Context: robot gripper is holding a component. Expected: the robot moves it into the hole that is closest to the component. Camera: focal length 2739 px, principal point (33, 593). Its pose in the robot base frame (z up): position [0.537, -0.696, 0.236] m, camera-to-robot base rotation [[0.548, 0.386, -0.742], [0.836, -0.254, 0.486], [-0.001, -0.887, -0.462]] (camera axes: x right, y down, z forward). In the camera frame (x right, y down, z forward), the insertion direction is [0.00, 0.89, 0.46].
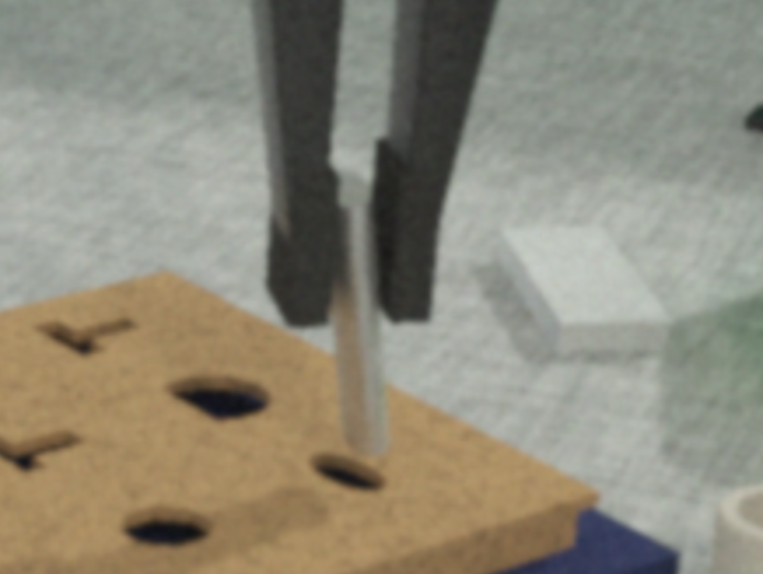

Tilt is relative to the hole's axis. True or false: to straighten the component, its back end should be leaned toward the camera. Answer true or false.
false
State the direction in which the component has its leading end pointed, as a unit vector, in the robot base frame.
[-0.01, 0.16, -0.99]
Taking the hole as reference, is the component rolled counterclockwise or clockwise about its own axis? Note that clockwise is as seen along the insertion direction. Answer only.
Clockwise
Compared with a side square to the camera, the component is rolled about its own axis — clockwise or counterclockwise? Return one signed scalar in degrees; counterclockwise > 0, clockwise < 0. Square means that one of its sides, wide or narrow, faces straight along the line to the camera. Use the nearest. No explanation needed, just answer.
+12
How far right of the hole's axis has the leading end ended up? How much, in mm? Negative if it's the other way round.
+2.9
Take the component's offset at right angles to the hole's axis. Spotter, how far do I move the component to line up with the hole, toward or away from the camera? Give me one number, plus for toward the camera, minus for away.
-3.5 mm
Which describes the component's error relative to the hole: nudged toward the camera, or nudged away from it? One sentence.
It's nudged toward the camera.
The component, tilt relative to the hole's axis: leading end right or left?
Right
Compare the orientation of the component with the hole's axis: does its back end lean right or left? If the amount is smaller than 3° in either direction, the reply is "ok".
Left
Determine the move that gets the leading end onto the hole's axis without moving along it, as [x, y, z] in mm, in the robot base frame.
[-4.5, 0.1, 0.0]
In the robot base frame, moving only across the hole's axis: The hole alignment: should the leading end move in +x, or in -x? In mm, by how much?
-x, 4.5 mm
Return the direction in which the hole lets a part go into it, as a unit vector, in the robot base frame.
[0.00, 0.00, -1.00]
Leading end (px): (365, 434)
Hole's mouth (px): (347, 472)
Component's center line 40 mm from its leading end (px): (349, 236)
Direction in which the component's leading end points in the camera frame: [0.13, 0.83, 0.54]
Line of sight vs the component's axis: 60°
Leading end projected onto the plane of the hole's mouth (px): (362, 481)
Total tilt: 9°
